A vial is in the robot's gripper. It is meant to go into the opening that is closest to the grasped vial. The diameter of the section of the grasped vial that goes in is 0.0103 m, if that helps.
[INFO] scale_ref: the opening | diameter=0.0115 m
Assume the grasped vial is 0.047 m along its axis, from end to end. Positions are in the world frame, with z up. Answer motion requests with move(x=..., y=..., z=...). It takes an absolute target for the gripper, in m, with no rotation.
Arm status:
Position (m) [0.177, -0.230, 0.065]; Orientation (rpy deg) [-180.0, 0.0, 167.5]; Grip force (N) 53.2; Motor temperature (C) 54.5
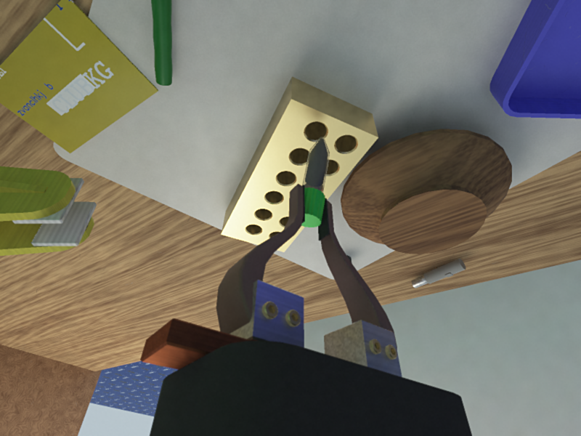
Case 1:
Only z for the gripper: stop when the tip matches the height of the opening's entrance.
move(x=0.177, y=-0.230, z=0.055)
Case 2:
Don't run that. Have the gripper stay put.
move(x=0.177, y=-0.230, z=0.065)
